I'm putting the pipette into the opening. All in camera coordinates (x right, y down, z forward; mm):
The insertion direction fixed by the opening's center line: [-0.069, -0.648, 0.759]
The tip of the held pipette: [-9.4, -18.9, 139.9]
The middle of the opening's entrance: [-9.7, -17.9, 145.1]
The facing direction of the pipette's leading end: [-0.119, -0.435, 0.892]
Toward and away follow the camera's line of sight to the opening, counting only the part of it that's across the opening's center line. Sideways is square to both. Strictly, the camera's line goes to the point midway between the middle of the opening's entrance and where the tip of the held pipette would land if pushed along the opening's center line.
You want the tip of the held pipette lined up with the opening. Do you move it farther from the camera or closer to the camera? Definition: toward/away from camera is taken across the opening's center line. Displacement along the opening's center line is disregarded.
farther
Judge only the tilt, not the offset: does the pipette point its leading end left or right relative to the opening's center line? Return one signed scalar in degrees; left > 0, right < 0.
3
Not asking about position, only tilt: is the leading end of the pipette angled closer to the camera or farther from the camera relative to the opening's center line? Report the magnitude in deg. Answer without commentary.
14° farther
